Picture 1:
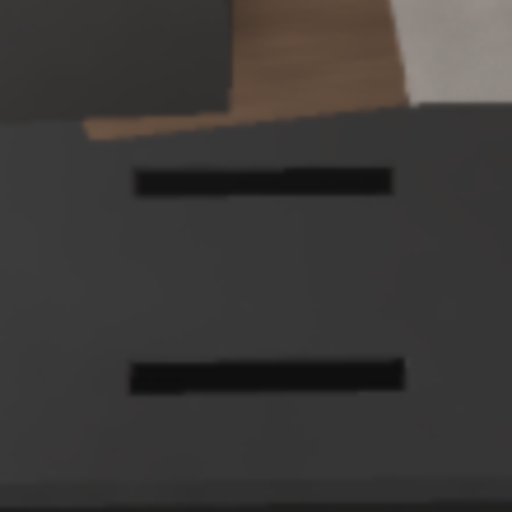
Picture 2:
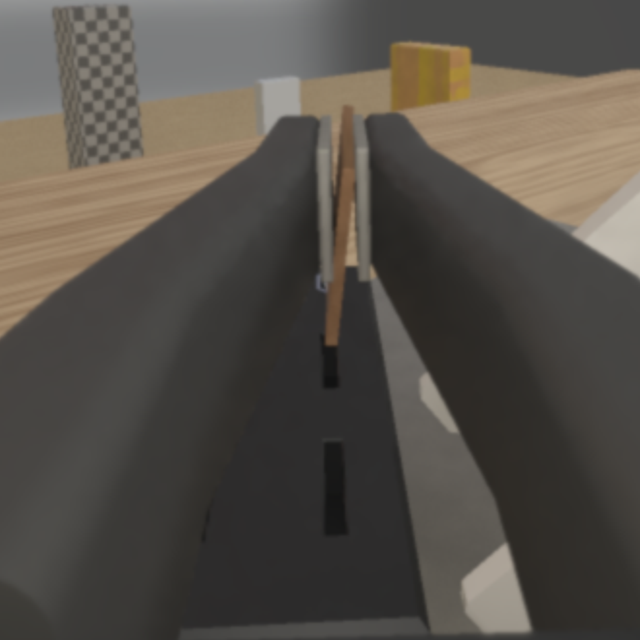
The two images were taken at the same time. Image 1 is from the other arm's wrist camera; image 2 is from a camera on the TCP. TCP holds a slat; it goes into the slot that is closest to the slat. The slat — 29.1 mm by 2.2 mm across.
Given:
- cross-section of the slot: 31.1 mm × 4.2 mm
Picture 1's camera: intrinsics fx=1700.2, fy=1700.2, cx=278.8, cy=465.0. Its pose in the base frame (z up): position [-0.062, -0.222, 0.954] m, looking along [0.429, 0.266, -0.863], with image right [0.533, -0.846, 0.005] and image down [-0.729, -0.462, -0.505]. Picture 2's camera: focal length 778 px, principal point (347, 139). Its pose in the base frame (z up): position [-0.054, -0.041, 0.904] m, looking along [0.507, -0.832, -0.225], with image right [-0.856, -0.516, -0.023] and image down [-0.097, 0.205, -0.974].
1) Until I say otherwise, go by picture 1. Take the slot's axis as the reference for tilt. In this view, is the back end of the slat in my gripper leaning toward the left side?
Yes

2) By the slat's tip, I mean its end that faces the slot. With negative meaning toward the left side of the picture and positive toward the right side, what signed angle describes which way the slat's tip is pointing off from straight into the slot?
+11°

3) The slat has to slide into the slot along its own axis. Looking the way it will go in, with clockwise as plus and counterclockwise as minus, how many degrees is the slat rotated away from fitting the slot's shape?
+2°

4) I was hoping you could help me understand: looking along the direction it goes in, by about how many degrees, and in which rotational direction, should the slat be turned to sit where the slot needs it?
2° counterclockwise

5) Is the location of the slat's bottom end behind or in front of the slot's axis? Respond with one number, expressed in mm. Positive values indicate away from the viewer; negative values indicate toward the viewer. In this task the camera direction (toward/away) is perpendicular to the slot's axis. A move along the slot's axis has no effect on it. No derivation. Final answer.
-1

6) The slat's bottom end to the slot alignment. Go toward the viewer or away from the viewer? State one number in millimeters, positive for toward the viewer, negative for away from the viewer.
-1

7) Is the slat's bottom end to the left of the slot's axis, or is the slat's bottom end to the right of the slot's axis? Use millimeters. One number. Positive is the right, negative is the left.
-2

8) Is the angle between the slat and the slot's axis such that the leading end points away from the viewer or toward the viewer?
Away

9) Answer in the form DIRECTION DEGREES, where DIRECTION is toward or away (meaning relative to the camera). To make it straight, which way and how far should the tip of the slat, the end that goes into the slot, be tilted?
toward 6
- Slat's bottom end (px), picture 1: (248, 114)
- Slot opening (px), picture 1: (269, 374)
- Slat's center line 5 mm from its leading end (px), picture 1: (236, 81)
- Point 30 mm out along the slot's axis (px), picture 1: (269, 204)
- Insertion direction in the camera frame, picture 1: [0.00, 0.50, 0.86]
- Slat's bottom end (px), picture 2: (332, 298)
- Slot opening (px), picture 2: (334, 482)
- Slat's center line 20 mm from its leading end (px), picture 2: (340, 212)
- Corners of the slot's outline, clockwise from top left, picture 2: (323, 439), (341, 439), (346, 533), (325, 534)
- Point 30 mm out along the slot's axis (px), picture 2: (330, 356)
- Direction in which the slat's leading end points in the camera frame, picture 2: [-0.09, 0.91, 0.41]
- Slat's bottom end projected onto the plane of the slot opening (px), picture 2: (337, 488)
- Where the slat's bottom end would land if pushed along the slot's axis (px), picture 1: (252, 379)
